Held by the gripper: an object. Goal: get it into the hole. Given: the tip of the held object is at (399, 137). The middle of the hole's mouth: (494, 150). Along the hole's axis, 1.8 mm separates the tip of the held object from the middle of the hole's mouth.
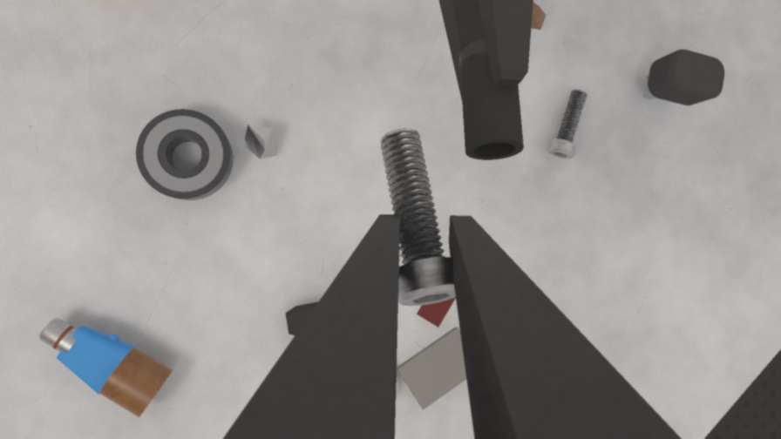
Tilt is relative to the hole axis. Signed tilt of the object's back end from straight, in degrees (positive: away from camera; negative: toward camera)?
-4°

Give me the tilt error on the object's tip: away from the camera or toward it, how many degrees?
Away from the camera, 4°

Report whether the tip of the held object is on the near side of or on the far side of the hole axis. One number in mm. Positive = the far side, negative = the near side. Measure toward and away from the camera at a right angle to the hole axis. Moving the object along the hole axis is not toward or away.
-18.3

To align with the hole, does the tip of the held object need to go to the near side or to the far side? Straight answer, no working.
Far side

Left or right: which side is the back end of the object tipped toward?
Right

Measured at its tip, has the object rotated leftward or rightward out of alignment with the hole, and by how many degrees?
Leftward, 9°

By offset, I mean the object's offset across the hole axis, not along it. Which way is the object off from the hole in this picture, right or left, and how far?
Left, 23.6 mm

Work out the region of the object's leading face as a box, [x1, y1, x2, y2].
[380, 127, 419, 146]

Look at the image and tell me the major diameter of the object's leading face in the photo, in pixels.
40

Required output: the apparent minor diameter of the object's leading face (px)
18

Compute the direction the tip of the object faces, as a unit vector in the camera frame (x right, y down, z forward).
[-0.17, -0.93, 0.32]

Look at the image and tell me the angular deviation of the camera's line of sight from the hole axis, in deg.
70

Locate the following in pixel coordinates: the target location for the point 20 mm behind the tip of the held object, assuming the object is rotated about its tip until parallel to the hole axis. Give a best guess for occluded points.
(402, 218)

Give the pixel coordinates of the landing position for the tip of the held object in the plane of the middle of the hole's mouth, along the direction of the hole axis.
(399, 130)

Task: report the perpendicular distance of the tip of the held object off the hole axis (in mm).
29.9
